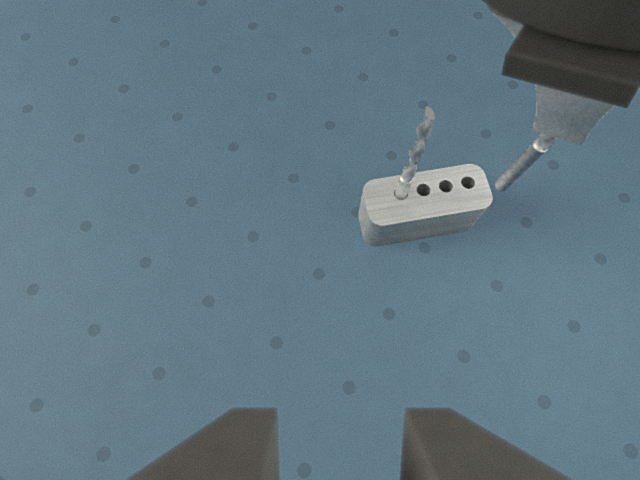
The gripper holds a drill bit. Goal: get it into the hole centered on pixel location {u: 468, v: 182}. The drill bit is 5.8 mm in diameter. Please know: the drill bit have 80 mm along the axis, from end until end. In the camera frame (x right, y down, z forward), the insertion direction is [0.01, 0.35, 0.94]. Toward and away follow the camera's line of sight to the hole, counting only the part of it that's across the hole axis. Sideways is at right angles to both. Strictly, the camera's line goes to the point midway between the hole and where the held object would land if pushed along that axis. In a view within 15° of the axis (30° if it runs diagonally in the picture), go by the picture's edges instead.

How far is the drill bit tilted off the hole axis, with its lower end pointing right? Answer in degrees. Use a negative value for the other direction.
-3
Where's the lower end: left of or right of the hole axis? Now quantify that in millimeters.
12.6 mm right
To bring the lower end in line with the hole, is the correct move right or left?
Left
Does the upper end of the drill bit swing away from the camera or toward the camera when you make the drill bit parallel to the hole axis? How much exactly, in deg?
1° away
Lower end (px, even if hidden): [500, 185]
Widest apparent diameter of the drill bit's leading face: 11 px
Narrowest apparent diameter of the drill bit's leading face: 9 px
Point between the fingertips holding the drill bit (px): [562, 125]
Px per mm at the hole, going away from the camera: 1.9
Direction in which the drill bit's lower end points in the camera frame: [-0.03, 0.31, 0.95]
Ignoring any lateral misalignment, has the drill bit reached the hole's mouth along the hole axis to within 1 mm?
No
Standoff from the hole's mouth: 8.9 mm
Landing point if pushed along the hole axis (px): [493, 195]
